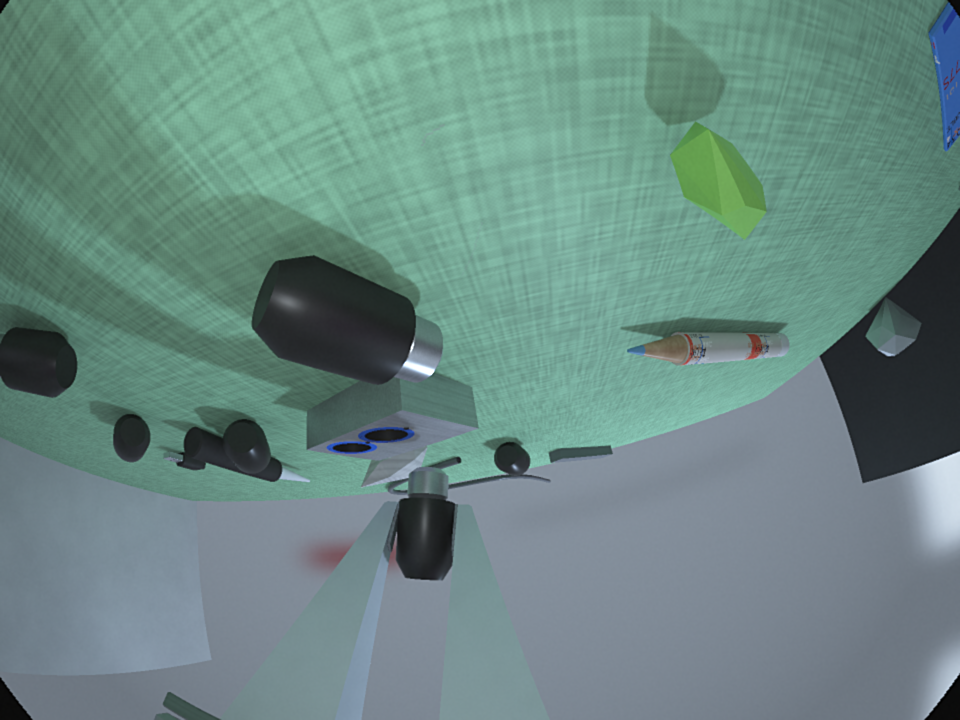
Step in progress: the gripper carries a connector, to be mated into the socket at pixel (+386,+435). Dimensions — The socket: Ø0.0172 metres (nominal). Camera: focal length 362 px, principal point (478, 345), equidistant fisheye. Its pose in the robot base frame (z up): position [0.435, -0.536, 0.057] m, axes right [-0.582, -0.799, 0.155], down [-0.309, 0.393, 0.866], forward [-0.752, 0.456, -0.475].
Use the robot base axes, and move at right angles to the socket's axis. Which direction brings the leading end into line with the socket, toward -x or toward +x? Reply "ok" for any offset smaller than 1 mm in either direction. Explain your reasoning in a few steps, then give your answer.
Move to the right ≈ -15.8 mm, along [-0.71, -0.70, 0.00]
Move further from the camera ≈ -15.5 mm, along [-0.70, 0.71, 0.00]
x: -15.8 × -0.71 + -15.5 × -0.7 = 22.1 mm
Answer: +x
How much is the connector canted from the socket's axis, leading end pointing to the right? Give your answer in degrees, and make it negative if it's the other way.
10
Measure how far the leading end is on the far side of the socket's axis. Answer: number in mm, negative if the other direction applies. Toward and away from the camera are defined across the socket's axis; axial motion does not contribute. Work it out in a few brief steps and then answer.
Leading end at (429, 470), socket at (386, 435)
Gap along the axis ≈ 12.5 mm
Pushed straight in, it lands at (425, 442)
Its miss has a component of 9.8 px further from the camera
Scale that way ≈ 0.63 px/mm
Offset = 9.8 / 0.63 = 15.6 mm
Answer: 15.6
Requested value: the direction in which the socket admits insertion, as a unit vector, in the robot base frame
[0.00, 0.00, -1.00]
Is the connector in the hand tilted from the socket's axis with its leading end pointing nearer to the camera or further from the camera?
Further
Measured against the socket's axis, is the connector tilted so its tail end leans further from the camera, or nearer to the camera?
Nearer
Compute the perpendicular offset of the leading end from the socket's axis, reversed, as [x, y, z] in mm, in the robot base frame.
[22.1, 0.0, 0.0]
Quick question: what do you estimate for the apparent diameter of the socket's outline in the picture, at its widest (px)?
44 px
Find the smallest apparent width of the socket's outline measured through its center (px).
12 px
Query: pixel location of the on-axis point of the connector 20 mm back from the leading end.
(426, 516)
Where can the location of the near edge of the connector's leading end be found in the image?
(429, 466)
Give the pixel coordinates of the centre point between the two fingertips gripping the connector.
(428, 506)
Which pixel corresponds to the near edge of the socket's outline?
(384, 429)
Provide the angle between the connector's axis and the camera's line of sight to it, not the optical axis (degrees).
75 deg
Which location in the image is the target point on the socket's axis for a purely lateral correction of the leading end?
(388, 466)
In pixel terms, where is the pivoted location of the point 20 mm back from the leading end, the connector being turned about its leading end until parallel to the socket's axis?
(435, 517)
